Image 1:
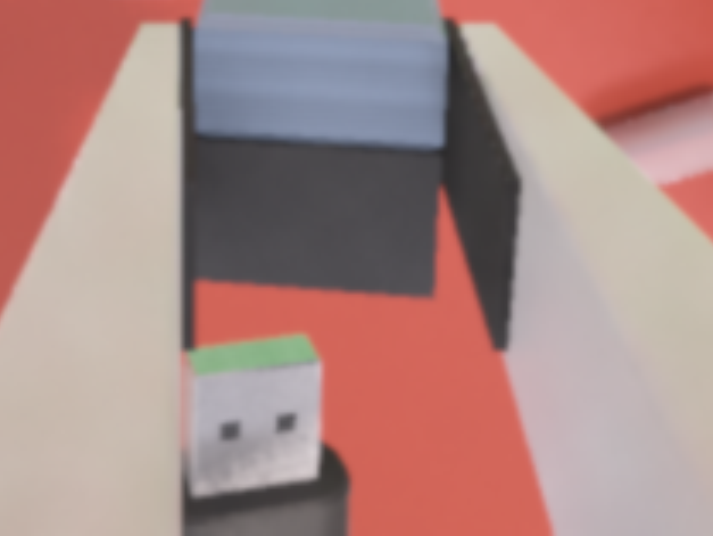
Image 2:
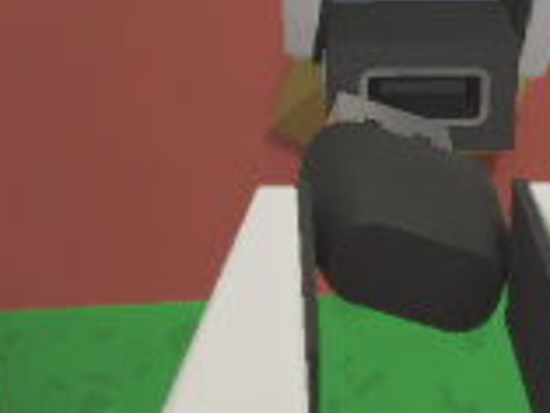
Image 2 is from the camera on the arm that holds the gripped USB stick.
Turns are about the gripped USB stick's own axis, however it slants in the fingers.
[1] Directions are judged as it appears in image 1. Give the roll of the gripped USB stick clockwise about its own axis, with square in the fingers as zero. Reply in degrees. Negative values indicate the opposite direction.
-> -20
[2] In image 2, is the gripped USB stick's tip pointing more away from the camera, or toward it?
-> away
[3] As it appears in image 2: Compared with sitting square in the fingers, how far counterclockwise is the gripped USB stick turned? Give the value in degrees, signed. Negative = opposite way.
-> -20
